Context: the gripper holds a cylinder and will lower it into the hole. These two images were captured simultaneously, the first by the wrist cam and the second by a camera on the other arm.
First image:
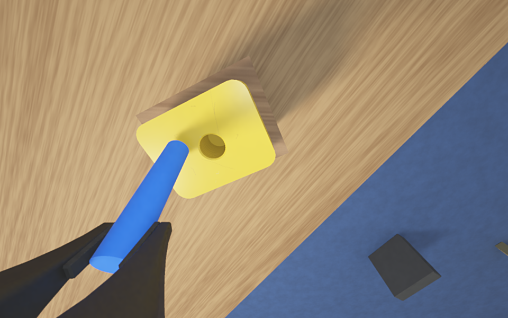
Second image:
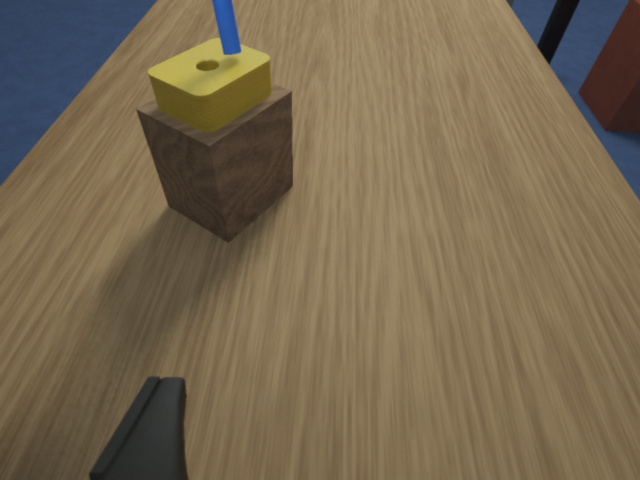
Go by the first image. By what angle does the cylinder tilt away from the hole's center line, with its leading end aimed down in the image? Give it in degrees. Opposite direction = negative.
-14
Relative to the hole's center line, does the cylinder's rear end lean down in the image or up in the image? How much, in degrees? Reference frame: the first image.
down, 14°
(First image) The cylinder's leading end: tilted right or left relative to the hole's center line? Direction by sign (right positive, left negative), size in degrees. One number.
0
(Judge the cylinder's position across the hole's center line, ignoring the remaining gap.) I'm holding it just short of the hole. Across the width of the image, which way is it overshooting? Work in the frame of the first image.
To the left.
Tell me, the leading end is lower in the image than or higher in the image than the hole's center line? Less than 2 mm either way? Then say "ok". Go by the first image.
ok
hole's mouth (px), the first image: (212, 147)
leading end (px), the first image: (177, 149)
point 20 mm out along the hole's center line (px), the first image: (204, 160)
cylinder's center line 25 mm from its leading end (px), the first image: (161, 178)
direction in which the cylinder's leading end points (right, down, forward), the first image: [-0.02, -0.62, 0.79]
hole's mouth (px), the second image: (207, 64)
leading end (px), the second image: (232, 52)
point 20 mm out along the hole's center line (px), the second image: (202, 35)
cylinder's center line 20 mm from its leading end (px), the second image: (226, 21)
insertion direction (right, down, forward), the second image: [-0.03, 0.65, 0.76]
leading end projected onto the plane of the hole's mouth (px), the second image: (233, 59)
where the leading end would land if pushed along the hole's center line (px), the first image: (180, 147)
